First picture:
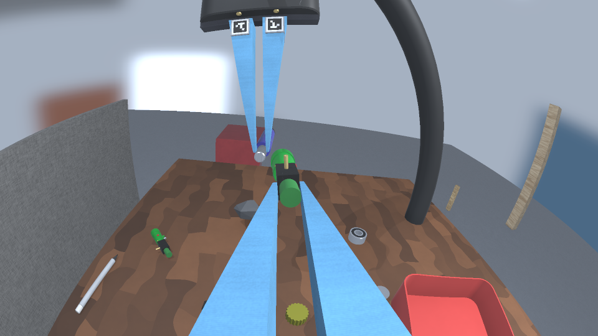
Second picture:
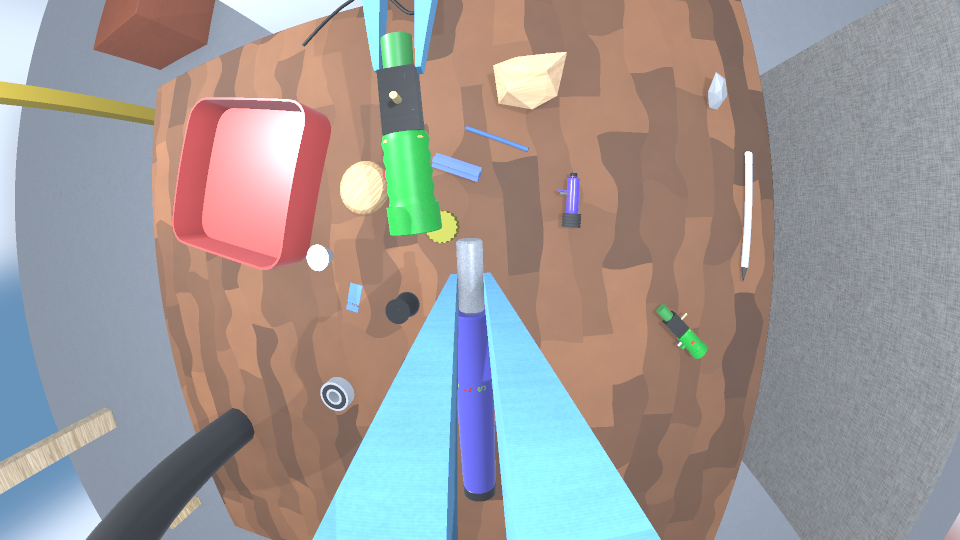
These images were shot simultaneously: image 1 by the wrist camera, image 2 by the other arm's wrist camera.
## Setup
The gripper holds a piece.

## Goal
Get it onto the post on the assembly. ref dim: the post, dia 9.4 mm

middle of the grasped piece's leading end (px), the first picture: (282, 159)
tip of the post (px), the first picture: (259, 157)
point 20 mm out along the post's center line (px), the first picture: (256, 164)
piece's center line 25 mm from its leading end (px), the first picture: (284, 169)
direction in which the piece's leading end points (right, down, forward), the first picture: [-0.13, -0.31, 0.94]
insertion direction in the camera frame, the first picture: [-0.06, -0.31, 0.95]
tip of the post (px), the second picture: (469, 239)
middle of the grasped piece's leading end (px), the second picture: (416, 231)
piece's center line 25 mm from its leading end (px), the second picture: (407, 162)
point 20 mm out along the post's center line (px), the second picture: (467, 183)
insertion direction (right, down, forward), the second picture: [0.03, 0.97, 0.23]
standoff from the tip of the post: 4 mm
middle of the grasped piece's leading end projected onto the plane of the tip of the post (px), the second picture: (416, 240)
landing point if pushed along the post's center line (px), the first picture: (282, 158)
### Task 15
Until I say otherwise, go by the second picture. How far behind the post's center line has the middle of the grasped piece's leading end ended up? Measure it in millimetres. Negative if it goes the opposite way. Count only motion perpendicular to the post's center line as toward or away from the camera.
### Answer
3
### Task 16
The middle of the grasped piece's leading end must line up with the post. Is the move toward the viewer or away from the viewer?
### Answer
toward
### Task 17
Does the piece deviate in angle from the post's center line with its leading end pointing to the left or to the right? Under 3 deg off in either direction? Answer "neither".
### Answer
right
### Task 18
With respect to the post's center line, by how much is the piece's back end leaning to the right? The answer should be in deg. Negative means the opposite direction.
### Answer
-4
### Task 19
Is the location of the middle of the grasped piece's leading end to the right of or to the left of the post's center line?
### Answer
left
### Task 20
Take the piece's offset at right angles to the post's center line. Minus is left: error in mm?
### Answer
-19 mm
